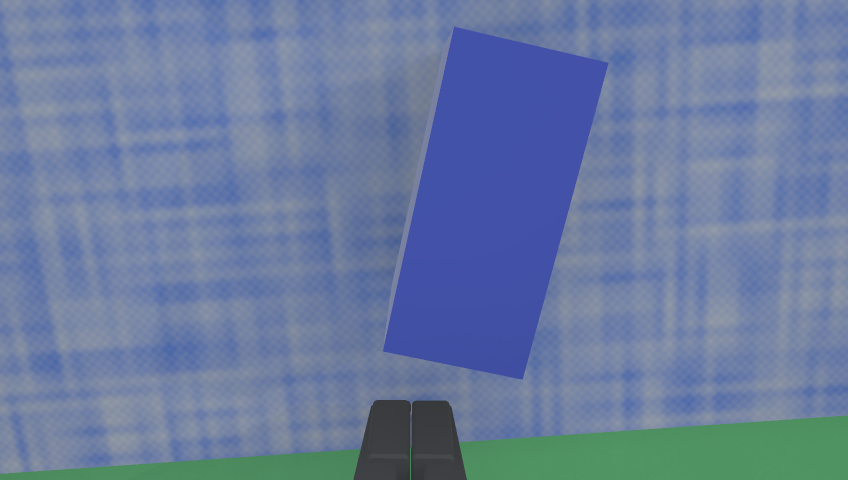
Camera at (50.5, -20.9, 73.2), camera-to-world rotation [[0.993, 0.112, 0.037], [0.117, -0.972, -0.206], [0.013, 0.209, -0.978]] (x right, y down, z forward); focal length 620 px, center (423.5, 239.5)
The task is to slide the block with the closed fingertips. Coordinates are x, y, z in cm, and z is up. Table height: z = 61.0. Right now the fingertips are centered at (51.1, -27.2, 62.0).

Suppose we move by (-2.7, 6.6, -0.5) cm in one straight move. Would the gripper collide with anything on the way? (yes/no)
yes

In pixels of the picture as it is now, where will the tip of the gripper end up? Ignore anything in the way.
(307, 79)
